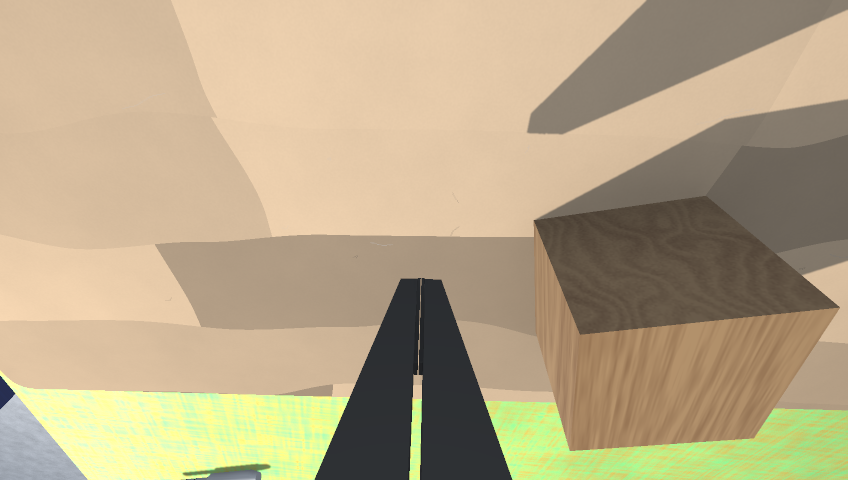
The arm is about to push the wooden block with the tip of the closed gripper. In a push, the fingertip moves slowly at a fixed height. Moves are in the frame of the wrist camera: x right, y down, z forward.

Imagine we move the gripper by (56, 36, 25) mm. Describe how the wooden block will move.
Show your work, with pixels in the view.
The push goes from (420, 284) to (580, 378).
In the view, it goes mostly right.
The center of mass is at (637, 323). Projected to the push's height, it's at (658, 359).
The push's line passes below the center of mass.
Pushing right, below the center of mass, turns it counterclockwise.
Answer: It slides, and turns counterclockwise by about 15° (seen from above).

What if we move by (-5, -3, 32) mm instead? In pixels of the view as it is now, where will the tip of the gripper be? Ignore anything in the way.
(408, 266)
